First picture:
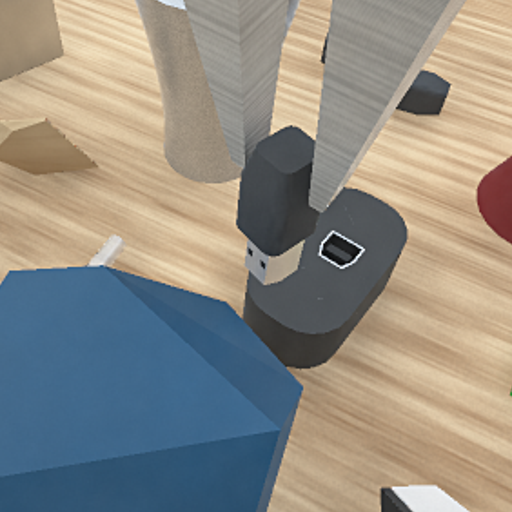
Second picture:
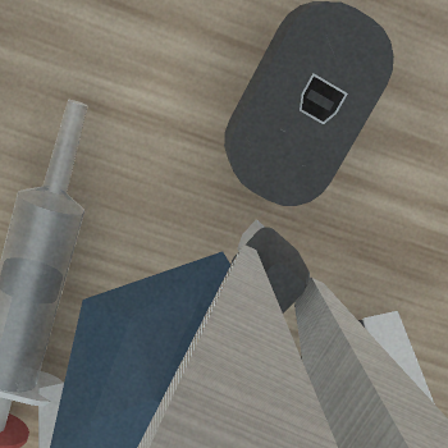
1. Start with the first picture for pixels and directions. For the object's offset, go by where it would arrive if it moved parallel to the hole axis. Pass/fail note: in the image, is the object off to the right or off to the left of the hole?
Off to the left

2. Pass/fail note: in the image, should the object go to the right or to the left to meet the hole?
To the right

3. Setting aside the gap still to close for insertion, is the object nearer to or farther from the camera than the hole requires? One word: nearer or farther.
nearer

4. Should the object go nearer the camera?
No

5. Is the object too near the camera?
Yes

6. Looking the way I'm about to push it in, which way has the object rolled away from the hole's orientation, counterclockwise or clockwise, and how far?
Clockwise, 13.3°.

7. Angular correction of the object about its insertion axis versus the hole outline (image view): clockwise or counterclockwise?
counterclockwise

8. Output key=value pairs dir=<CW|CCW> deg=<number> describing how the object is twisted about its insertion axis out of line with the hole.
dir=CW deg=13.3
